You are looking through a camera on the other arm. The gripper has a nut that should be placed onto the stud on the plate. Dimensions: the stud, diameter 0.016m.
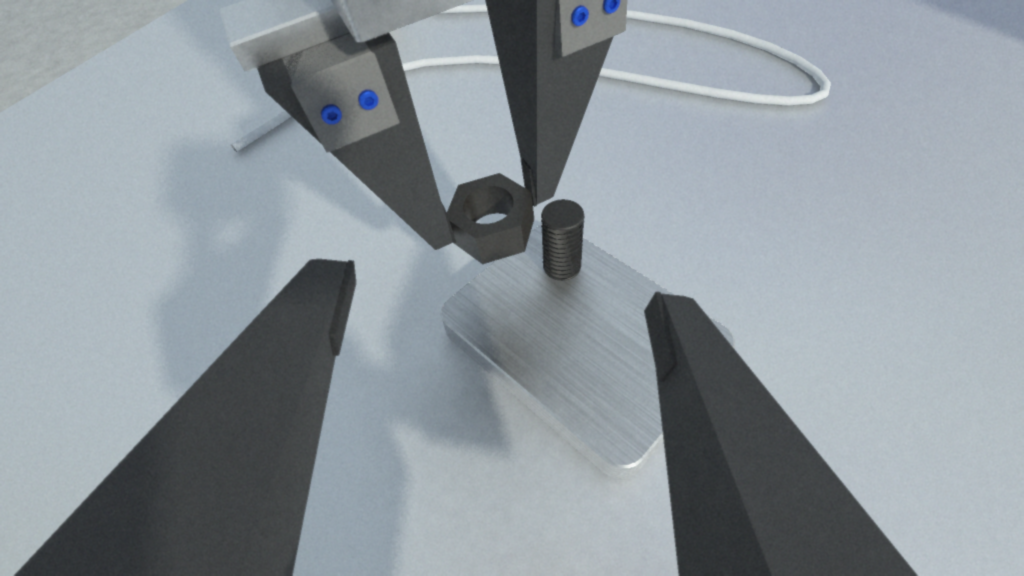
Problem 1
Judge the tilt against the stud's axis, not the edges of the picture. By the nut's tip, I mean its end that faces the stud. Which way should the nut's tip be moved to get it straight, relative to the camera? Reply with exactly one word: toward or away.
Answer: toward

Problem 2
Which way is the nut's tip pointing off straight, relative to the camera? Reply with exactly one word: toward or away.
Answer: away

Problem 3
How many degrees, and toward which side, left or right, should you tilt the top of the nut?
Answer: 3 degrees, right

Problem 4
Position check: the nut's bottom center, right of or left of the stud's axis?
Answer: Left

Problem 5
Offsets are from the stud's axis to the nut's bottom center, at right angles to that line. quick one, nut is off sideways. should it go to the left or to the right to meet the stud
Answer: to the right

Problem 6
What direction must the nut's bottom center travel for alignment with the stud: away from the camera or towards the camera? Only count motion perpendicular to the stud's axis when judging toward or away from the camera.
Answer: Away

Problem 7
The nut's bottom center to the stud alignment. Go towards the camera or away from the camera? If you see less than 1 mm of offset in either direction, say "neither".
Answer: Away

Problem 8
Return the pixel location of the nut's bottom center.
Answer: (494,231)

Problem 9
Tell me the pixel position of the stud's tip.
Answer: (562,213)

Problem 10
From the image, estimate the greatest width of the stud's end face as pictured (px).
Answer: 40

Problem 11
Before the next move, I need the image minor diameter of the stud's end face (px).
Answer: 29

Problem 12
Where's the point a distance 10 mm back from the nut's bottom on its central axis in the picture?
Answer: (489,211)

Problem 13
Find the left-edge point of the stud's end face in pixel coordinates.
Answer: (542,214)

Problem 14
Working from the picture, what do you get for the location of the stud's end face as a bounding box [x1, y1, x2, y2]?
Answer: [542, 199, 583, 227]

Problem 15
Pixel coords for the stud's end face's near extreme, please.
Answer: (564,227)

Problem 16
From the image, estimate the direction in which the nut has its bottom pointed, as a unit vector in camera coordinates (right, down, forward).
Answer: [0.12, 0.56, 0.82]

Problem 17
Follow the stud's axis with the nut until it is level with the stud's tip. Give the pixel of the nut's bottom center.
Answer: (494,236)
